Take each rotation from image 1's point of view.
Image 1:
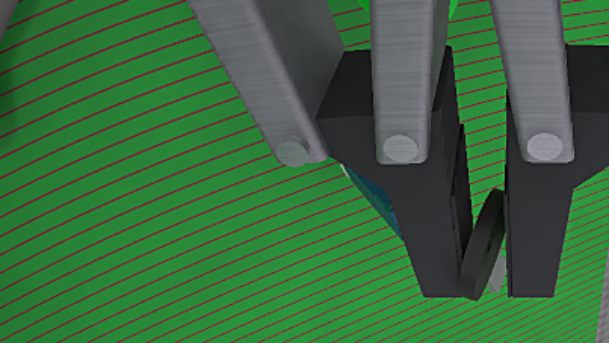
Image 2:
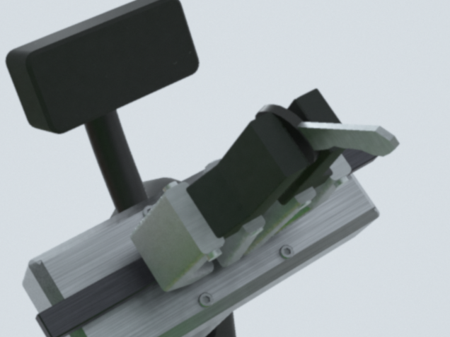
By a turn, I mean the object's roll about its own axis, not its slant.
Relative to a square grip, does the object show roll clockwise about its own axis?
yes
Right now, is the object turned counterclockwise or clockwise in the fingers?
clockwise
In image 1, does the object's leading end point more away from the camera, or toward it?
away
